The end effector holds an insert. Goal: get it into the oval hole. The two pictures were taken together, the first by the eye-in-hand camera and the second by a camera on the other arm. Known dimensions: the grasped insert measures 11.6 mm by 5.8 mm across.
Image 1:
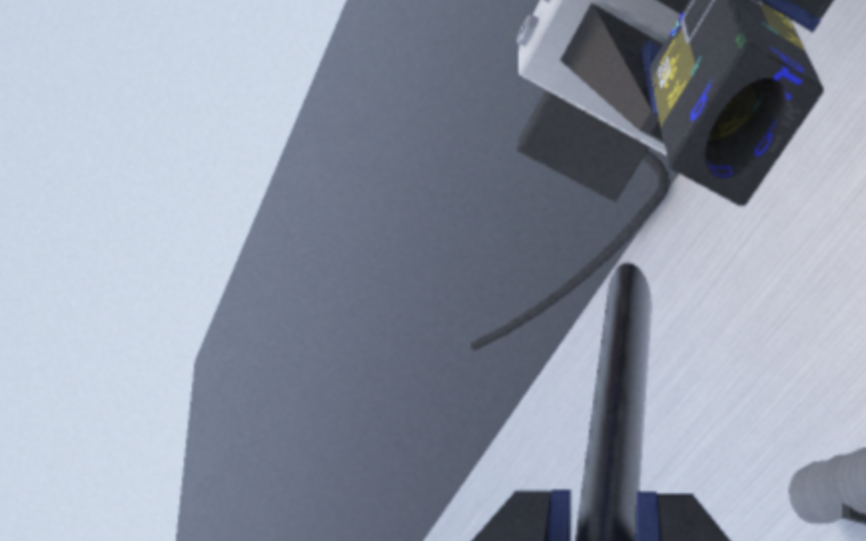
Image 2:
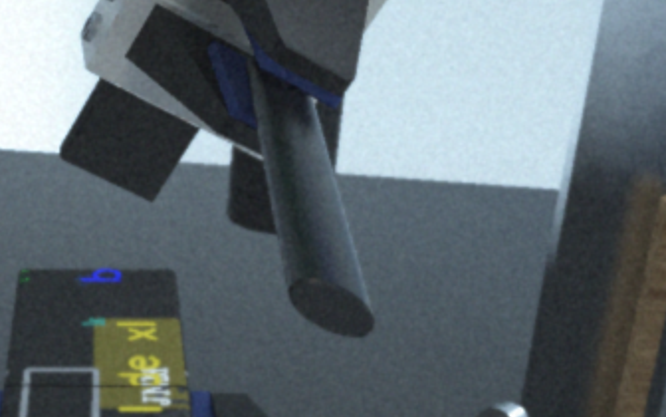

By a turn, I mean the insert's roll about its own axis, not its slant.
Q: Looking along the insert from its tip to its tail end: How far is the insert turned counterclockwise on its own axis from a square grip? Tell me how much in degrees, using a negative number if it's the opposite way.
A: -4
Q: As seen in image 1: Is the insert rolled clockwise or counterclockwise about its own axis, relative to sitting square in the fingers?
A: counterclockwise
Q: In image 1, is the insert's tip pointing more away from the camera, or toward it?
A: away
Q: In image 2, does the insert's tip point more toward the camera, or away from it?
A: toward
